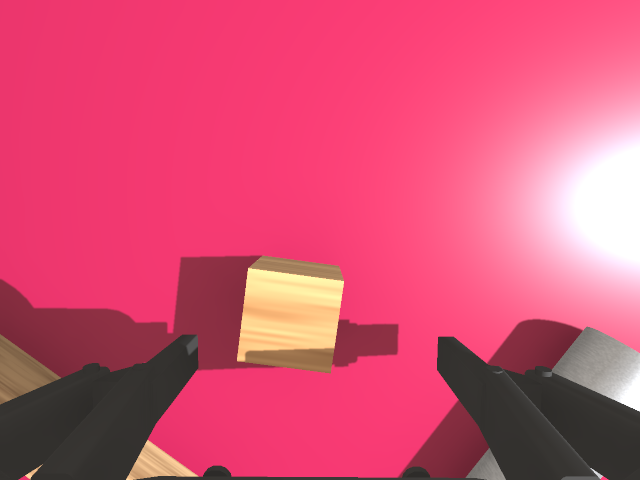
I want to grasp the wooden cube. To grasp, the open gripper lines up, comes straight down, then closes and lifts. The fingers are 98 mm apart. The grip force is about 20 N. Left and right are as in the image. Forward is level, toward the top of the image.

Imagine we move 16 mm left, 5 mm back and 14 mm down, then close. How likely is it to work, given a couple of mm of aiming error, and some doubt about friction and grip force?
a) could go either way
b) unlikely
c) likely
b

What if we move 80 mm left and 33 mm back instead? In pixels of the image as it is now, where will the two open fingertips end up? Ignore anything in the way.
(7, 427) and (243, 429)

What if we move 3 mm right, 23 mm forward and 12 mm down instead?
(212, 288) and (437, 290)

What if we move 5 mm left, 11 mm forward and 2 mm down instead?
(185, 325) and (423, 326)

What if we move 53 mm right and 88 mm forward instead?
(328, 130) and (580, 133)
